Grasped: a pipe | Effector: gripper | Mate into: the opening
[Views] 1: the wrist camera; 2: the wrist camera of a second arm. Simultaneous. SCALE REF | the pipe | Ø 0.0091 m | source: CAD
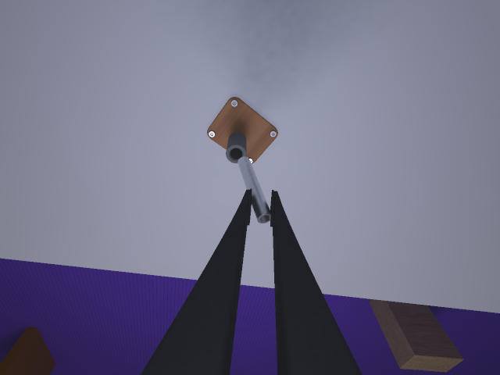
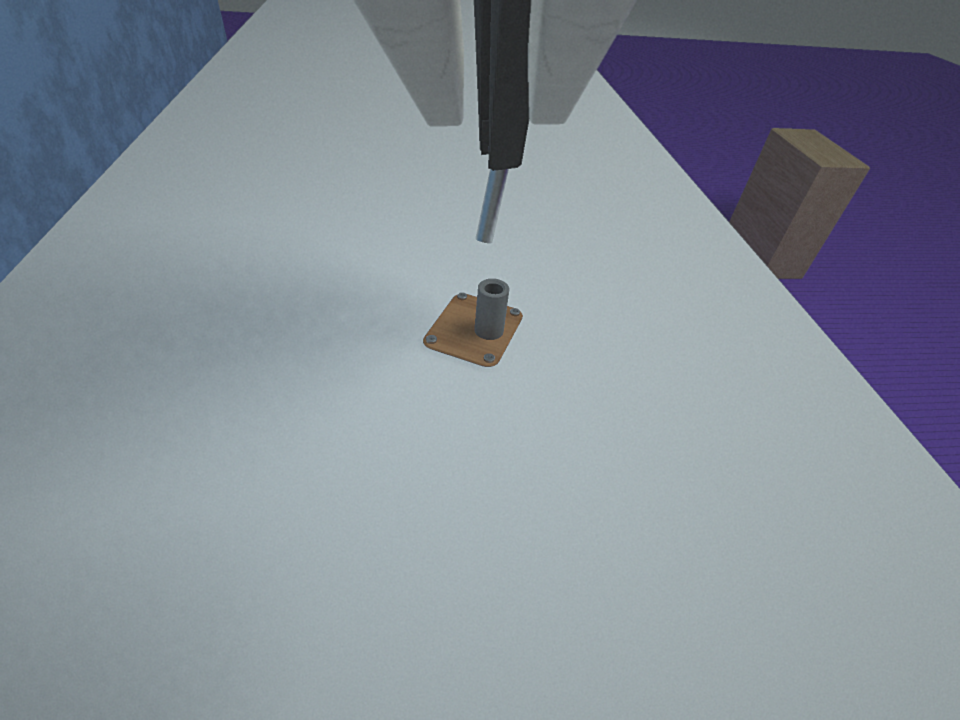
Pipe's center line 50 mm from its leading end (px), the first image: [263, 213]

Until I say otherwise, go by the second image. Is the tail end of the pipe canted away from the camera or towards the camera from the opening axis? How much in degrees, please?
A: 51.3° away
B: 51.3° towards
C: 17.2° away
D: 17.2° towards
C

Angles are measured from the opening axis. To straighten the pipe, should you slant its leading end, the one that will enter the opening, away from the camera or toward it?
away
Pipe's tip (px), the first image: [243, 161]
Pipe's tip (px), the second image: [483, 240]
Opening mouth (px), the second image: [493, 287]

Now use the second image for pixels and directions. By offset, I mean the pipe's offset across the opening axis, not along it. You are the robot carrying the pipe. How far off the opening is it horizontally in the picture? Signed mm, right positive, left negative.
-7.7 mm

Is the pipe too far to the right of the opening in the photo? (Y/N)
N

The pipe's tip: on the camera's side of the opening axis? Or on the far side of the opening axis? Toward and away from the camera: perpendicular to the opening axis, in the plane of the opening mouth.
Far side

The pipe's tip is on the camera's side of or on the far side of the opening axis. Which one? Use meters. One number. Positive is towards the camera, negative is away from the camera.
-0.0041
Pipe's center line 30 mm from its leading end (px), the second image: [496, 180]
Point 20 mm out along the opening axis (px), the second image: [497, 255]
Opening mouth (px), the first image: [236, 154]
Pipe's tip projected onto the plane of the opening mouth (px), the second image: [480, 281]
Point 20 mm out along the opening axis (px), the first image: [235, 165]
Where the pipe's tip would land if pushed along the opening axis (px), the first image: [243, 147]

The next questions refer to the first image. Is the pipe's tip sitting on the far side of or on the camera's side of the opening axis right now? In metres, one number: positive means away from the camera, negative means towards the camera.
-0.0061

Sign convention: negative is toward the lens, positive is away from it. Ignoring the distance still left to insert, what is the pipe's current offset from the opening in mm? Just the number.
-6.1
